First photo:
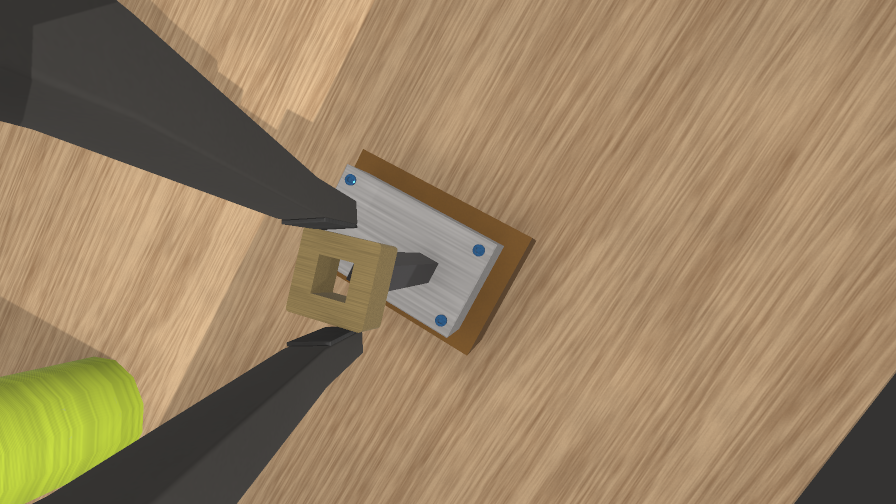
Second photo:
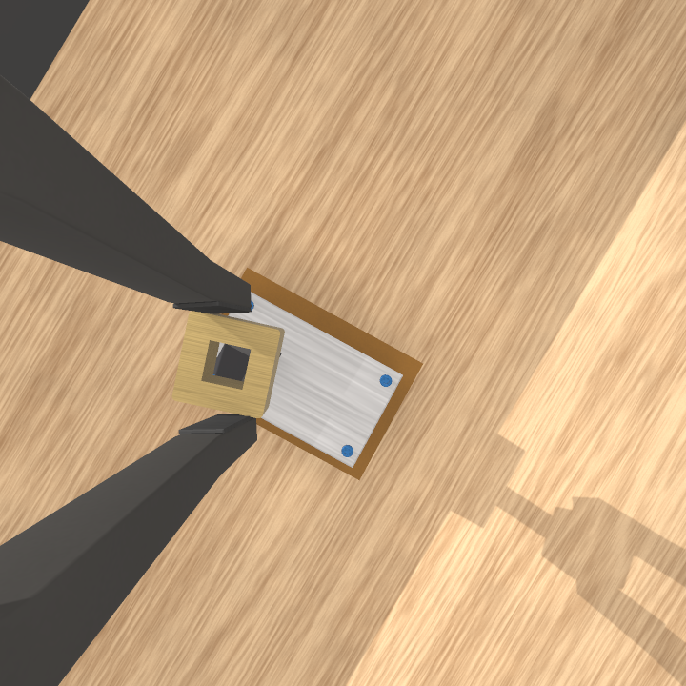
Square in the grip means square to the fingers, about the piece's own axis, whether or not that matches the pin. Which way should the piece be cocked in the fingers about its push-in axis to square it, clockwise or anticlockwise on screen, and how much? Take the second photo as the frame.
anticlockwise, 15°

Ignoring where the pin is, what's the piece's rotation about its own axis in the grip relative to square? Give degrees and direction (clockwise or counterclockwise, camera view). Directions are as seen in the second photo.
15° clockwise

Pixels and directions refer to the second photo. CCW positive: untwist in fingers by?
+15°

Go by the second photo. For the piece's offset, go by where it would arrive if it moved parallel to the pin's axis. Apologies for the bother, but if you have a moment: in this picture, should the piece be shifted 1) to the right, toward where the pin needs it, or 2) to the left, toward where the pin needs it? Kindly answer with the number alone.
2

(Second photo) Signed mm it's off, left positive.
-2 mm

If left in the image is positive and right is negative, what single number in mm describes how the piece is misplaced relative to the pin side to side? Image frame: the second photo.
-2 mm

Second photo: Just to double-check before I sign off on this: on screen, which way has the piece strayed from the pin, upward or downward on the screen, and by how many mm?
Upward, 2 mm

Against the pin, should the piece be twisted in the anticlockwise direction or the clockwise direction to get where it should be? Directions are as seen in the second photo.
clockwise

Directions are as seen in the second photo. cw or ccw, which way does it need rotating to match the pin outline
cw

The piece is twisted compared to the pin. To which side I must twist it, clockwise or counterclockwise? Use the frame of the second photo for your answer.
Clockwise

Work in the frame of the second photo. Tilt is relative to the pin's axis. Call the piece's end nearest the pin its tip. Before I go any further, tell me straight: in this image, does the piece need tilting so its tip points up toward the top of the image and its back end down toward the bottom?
No

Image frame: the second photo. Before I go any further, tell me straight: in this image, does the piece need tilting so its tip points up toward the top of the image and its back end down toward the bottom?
No
